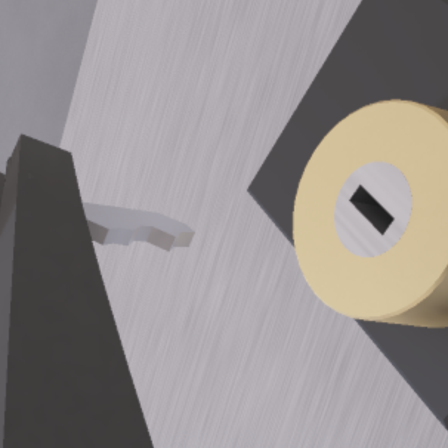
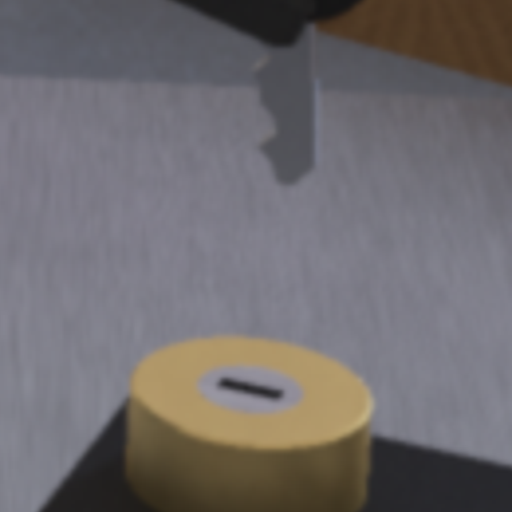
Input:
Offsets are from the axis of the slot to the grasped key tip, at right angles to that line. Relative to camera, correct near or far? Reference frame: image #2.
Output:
Near
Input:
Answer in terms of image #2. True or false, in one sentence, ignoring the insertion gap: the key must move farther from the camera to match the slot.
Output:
False, it must not move farther from the camera.
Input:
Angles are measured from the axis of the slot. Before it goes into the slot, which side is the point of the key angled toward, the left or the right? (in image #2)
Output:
It's angled toward the right.
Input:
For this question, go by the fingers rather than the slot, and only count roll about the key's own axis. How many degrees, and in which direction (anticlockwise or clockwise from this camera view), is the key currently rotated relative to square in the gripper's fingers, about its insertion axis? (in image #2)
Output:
10°, anticlockwise
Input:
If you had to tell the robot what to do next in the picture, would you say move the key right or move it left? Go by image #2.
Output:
I'd say move it left.
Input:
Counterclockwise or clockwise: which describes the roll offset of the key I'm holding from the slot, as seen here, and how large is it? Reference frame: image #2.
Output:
Counterclockwise, 10°.
